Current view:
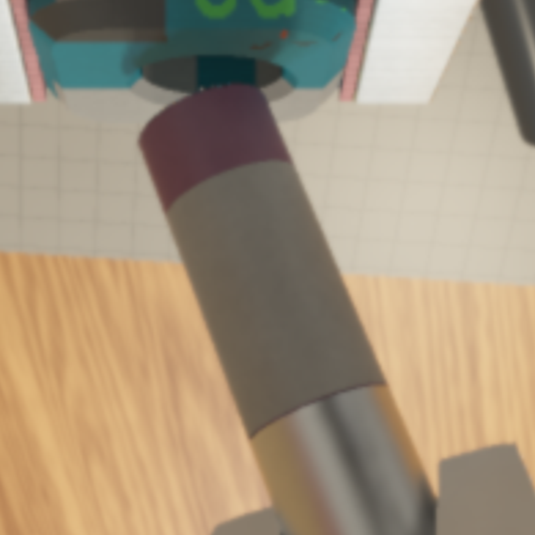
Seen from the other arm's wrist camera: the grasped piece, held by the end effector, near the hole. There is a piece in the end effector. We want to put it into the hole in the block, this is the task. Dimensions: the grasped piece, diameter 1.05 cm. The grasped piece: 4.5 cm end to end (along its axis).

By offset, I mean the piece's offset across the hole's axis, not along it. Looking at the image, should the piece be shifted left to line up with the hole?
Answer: No

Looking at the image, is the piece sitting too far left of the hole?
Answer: Yes

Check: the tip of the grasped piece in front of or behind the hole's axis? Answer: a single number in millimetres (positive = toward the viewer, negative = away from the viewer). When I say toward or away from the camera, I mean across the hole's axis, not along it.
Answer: 1.8

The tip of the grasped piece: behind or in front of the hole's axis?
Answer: In front

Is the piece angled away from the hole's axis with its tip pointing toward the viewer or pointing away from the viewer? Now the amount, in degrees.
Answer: Away, 8°

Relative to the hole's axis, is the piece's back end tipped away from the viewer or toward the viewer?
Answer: Toward
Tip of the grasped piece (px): (200, 117)
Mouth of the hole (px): (212, 84)
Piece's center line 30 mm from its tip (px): (351, 496)
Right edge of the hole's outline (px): (284, 84)
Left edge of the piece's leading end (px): (138, 137)
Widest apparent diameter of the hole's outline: 145 px
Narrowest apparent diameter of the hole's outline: 47 px
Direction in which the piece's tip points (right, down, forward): [-0.34, -0.83, 0.44]
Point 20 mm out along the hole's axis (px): (213, 339)
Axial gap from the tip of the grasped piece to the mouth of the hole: 3.3 mm
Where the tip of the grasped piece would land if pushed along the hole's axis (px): (200, 76)
